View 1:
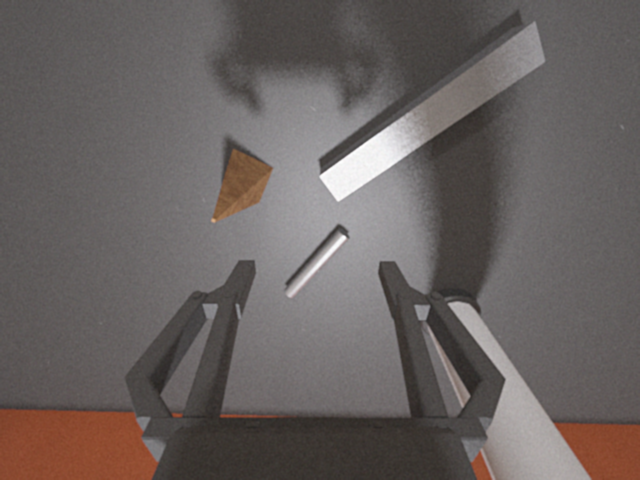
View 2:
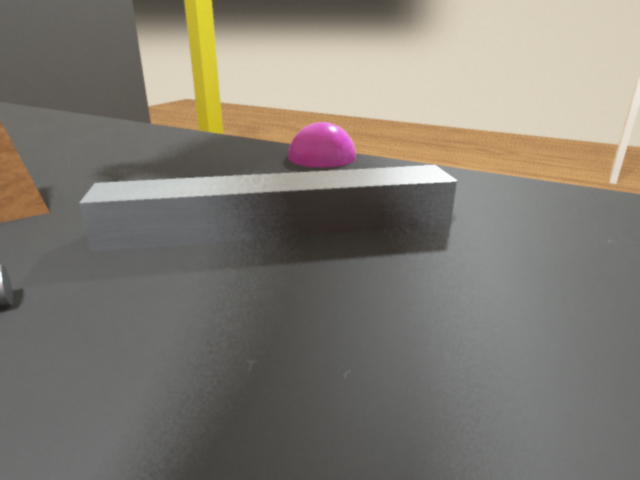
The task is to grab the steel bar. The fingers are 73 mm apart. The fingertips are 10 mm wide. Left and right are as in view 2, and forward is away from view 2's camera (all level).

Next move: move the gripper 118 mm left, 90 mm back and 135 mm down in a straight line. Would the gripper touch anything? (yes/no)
no
